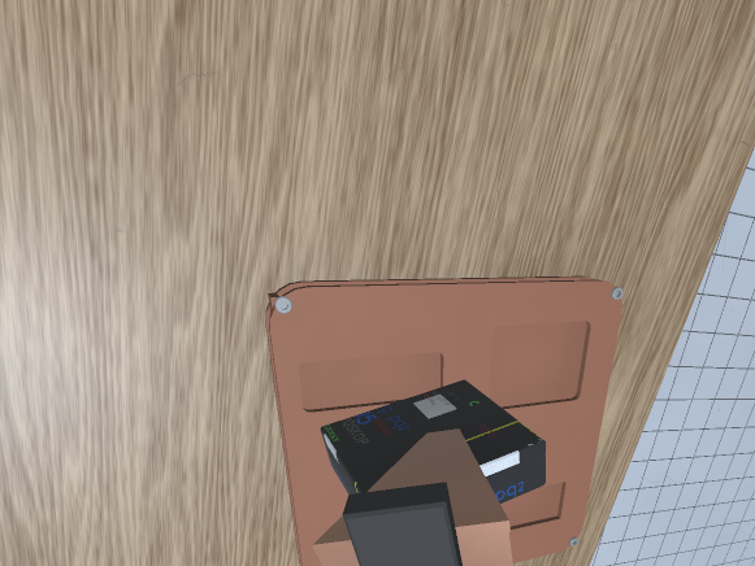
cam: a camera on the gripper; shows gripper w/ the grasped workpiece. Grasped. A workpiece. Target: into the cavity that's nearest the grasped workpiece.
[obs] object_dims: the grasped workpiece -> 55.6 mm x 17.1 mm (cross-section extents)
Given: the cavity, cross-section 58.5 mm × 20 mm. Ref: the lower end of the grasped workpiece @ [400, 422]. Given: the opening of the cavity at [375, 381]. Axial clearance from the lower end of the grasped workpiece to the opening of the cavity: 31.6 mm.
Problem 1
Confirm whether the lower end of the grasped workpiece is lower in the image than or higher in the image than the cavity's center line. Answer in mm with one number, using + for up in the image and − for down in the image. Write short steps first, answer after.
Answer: Leading end at [400, 422], cavity at [375, 381]
Gap along the axis ≈ 31.6 mm
Pushed straight in, it lands at [375, 394]
Its miss has a component of 12.3 px down in the image
Scale that way ≈ 2.38 px/mm
Offset = 12.3 / 2.38 = 5.2 mm
Answer: -5.2
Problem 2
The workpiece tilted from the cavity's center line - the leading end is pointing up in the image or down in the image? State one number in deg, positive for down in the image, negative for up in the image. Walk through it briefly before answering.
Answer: Leading end at [400, 422]
10 mm back along its center line: [411, 434]
If it were straight, that would be at [409, 432]
The difference has a component of 2.0 px down in the image
At about 2.65 px/mm, that's 2.0 / 2.65 = 0.8 mm
Its tail end leans asin(0.8 / 10) = 5° that way, so its leading end points up in the image
Answer: -5
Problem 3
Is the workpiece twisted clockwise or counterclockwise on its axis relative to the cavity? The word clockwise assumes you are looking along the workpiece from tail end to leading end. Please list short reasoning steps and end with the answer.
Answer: Across its leading end, its midline runs from [327, 447] to [466, 399]
Matched to the cavity, that would run from [324, 434] to [466, 411]
So it's rolled about 11° counterclockwise
Answer: counterclockwise
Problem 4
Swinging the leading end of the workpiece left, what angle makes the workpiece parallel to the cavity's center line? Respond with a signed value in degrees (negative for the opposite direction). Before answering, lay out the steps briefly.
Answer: Leading end at [400, 422]
10 mm back along its center line: [411, 434]
If it were straight, that would be at [409, 432]
The difference has a component of 1.7 px right
At about 2.79 px/mm, that's 1.7 / 2.79 = 0.6 mm
Its tail end leans asin(0.6 / 10) = 3° that way, so its leading end points left
Answer: -3
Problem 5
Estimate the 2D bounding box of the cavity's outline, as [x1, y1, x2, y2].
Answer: [298, 351, 443, 413]
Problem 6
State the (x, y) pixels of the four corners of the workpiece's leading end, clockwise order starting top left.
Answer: [320, 427], [464, 379], [468, 417], [332, 466]
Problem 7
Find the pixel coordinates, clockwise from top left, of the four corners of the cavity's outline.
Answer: [298, 362], [443, 351], [442, 397], [303, 413]
